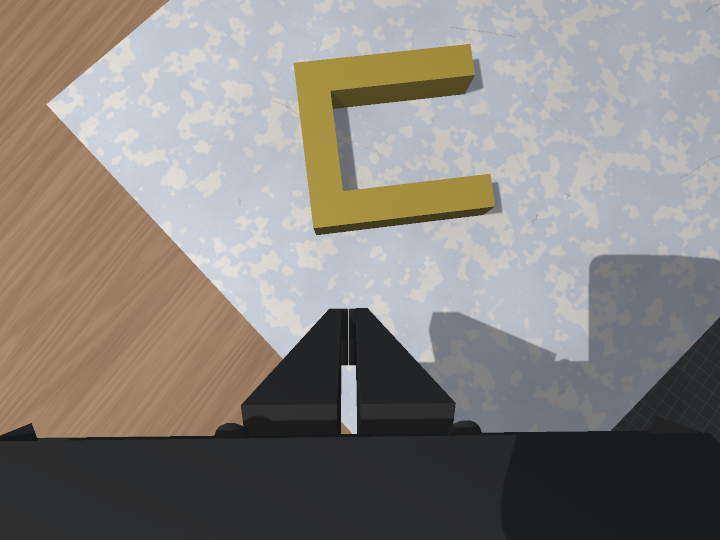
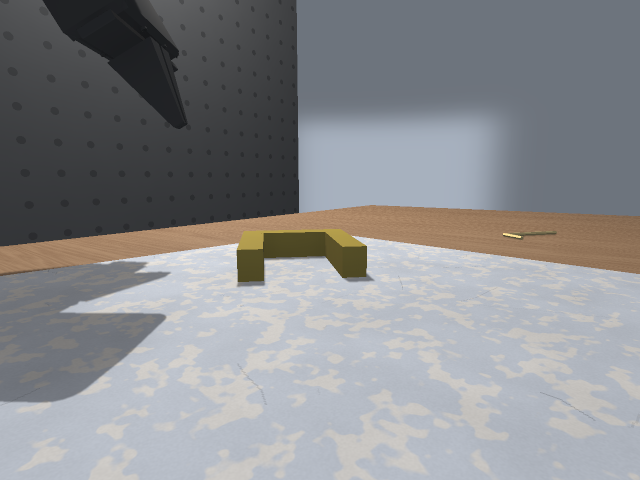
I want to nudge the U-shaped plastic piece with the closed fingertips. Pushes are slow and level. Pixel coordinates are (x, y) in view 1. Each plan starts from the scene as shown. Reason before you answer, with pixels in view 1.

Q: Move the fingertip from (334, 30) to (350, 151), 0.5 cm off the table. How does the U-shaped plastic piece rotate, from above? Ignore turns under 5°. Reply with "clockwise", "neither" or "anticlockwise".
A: Center of mass: (376, 143)
Looking along the push, its line passes 1.3 cm right of the center of mass.
Pushing on the right turns it counterclockwise.
Answer: anticlockwise

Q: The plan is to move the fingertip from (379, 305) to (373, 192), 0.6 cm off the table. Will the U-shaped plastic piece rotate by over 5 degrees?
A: Center of mass: (376, 143)
Looking along the push, its line passes 0.2 cm left of the center of mass.
That leaves almost no lever to turn it.
Answer: No.

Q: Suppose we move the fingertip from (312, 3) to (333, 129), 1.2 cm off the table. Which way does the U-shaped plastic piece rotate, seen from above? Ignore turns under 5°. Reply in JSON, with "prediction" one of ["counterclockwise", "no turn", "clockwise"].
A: Center of mass: (376, 143)
Looking along the push, its line passes 2.0 cm right of the center of mass.
Pushing on the right turns it counterclockwise.
Answer: {"prediction": "counterclockwise"}
